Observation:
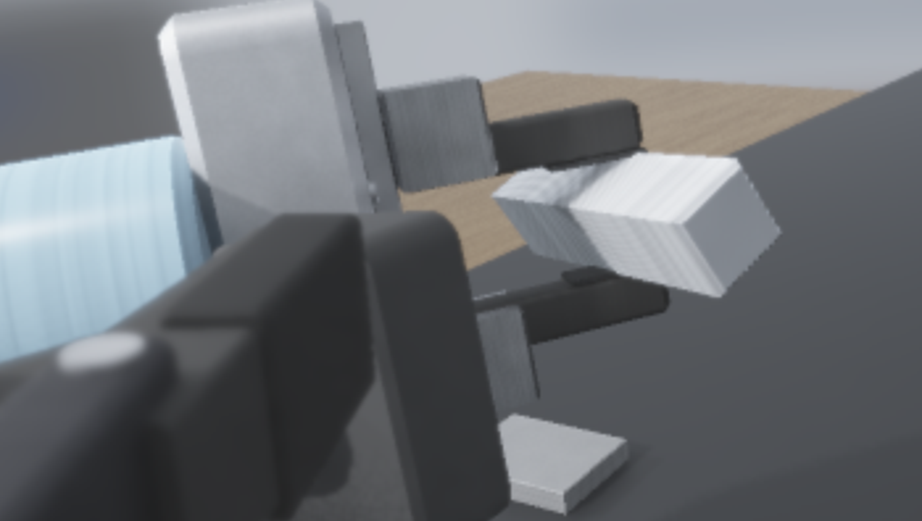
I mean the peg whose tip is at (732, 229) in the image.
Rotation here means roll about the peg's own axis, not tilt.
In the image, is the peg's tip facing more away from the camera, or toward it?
toward
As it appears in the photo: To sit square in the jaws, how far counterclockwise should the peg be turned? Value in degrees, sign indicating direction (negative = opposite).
-26
